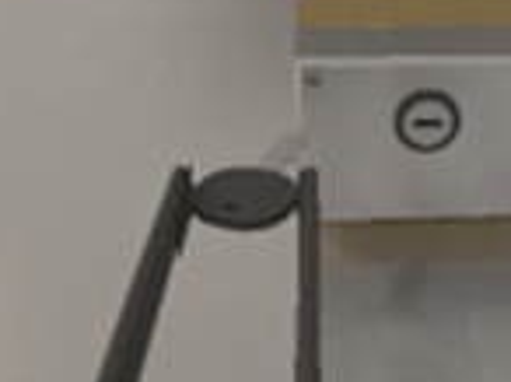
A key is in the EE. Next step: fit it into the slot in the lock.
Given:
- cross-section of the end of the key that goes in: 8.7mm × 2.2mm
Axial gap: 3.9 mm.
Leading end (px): (303, 133)
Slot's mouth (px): (428, 123)
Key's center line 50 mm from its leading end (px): (227, 216)
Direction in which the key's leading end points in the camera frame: [0.36, -0.39, 0.85]
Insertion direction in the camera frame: [0.00, -0.43, 0.90]
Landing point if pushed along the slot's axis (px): (303, 128)
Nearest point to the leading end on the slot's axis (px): (429, 129)
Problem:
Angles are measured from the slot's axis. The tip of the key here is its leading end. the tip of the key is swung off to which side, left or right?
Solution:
right
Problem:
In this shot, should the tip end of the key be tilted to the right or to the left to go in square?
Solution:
It should be tilted to the left.
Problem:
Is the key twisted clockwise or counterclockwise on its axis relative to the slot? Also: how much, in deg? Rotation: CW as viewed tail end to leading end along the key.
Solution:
Hard to tell from this view: somewhere between 6.0° clockwise and 26.0° counterclockwise. I'd look again from closer, or from another side.
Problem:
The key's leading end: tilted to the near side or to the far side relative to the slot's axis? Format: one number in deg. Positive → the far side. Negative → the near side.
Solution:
4.3
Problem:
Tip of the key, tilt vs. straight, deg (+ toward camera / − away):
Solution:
-4.3°
